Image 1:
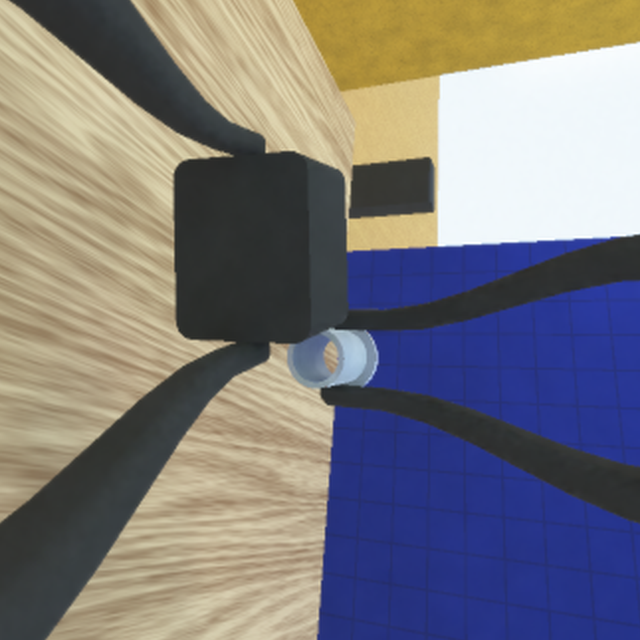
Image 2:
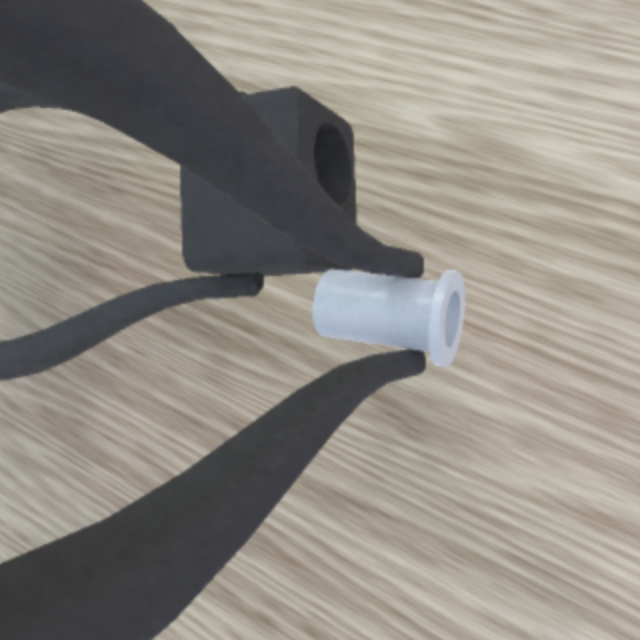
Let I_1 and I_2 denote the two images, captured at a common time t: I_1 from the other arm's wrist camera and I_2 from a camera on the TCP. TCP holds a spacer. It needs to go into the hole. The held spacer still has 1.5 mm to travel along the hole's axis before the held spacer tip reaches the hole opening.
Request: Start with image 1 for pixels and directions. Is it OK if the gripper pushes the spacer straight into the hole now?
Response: No. Swing the spacer's tail end 9° up in the image and 3° closer to the camera, pivoting on its tip. Shift the spacer 34.3 mm up in the image. Then slide it straight in.
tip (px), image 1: [315, 357]
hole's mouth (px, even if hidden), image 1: [280, 226]
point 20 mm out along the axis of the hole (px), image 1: [306, 228]
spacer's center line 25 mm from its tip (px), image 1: [340, 356]
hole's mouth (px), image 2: [333, 164]
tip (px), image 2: [329, 303]
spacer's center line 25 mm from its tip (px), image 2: [435, 316]
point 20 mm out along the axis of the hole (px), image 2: [412, 154]
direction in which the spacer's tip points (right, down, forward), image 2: [-0.96, -0.12, 0.27]
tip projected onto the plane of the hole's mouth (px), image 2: [323, 303]
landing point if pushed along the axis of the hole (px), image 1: [313, 358]

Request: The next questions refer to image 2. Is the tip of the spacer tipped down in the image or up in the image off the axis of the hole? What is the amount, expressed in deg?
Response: up, 9°

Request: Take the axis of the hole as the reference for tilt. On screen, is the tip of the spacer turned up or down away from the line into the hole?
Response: up

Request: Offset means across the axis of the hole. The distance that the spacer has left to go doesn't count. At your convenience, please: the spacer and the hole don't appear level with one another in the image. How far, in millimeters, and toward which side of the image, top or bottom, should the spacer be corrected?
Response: Toward the top, 31.6 mm

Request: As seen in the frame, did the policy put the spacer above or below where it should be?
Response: Below
